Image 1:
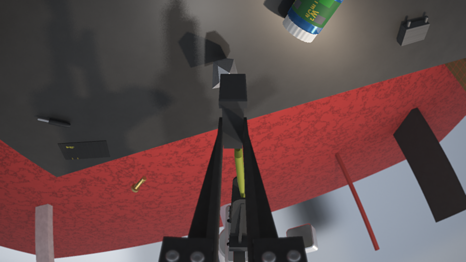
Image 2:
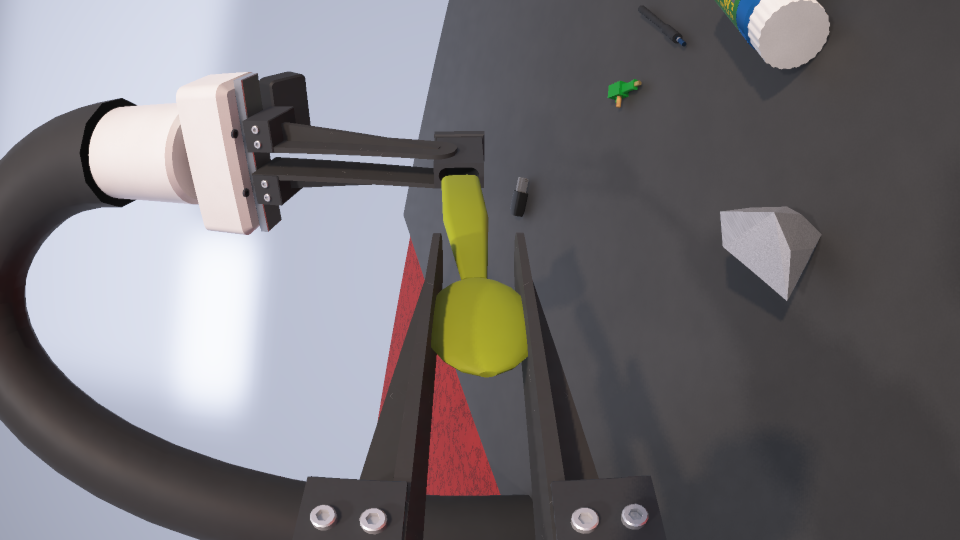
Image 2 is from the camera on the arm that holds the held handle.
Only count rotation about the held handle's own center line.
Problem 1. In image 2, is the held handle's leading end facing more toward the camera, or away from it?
away
